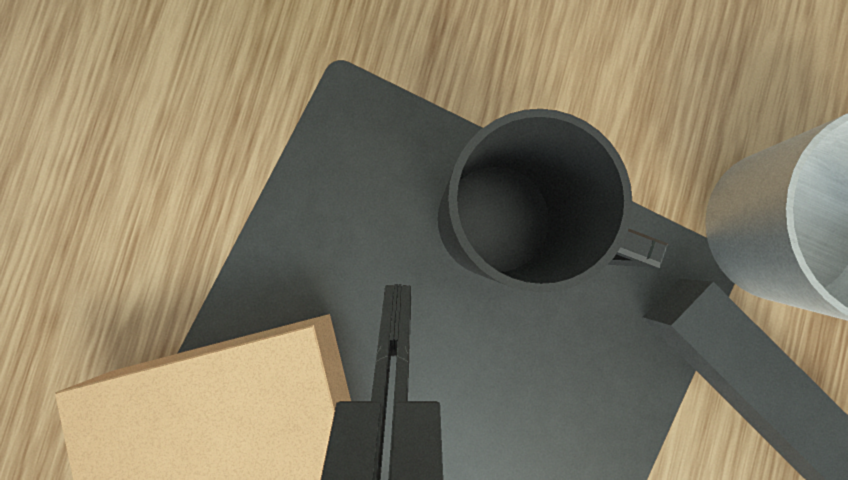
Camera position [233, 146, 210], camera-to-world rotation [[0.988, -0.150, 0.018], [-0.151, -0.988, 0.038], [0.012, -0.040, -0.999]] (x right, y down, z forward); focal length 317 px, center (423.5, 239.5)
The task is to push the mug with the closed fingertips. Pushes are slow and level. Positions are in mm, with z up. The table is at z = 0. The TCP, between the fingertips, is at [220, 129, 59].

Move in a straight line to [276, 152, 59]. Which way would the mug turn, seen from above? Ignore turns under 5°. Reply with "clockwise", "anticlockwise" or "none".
none

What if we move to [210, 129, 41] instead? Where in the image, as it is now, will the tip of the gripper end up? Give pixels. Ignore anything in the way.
[381, 291]

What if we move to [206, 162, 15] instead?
[372, 233]
